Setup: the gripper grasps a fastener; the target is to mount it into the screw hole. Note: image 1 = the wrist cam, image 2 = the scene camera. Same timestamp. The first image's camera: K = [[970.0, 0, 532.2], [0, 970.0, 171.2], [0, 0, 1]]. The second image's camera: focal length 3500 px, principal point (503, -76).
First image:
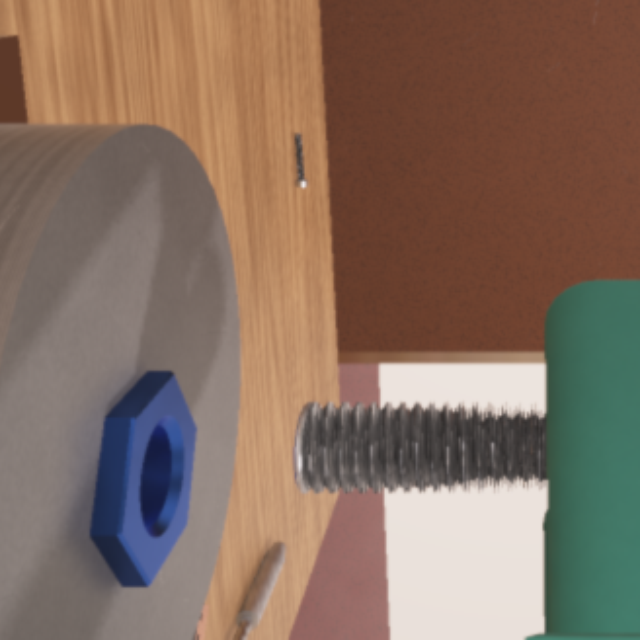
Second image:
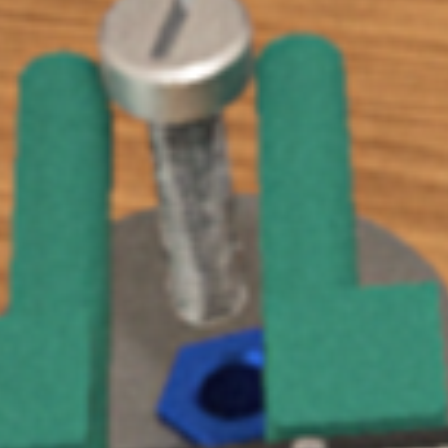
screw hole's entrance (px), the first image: (163, 475)
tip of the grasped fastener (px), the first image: (303, 447)
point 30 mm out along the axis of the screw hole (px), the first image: (393, 475)
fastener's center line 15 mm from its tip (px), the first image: (418, 447)
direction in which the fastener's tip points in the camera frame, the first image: [-1.00, 0.00, 0.00]
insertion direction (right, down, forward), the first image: [-1.00, 0.00, 0.00]
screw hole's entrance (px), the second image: (236, 385)
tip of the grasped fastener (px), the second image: (209, 298)
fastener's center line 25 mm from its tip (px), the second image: (194, 186)
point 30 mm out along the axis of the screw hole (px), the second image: (219, 255)
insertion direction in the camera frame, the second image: [0.03, 0.76, 0.65]
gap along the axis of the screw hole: 18 mm
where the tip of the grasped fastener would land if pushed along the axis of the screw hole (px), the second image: (219, 376)
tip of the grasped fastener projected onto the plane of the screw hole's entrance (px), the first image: (165, 447)
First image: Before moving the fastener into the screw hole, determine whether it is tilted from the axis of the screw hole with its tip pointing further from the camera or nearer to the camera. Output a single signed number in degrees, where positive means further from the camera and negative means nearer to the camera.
0
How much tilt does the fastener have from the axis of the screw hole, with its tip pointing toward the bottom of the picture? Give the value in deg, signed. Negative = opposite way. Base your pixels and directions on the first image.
0
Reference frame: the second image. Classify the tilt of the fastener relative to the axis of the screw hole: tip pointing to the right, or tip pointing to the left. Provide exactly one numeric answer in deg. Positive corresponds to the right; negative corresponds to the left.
0
